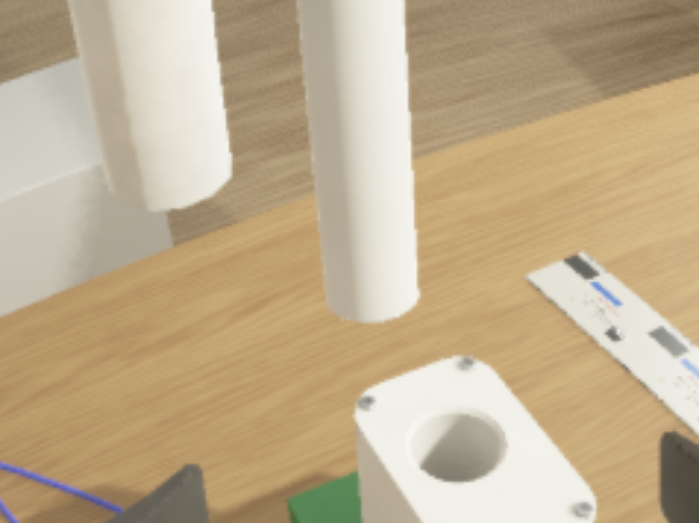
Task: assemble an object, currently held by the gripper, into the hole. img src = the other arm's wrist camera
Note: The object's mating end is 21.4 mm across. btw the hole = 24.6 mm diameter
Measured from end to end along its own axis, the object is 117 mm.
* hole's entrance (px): [456, 443]
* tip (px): [372, 301]
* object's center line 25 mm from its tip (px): [365, 204]
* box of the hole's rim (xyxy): [410, 409, 501, 479]
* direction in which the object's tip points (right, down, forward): [0.05, 0.79, 0.61]
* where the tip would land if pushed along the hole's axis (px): [378, 433]
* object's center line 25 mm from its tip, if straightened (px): [368, 215]
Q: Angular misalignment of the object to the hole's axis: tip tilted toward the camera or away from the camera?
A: toward
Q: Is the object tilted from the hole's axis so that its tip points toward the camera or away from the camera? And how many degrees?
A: 11 deg toward
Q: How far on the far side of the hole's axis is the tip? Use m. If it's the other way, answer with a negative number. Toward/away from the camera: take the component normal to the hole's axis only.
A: 0.0037
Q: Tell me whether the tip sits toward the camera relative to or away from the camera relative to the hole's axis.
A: away
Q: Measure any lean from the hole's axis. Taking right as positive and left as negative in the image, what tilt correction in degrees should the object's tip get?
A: -2°
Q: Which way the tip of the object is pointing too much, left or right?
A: It points too much to the right.
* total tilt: 11 deg
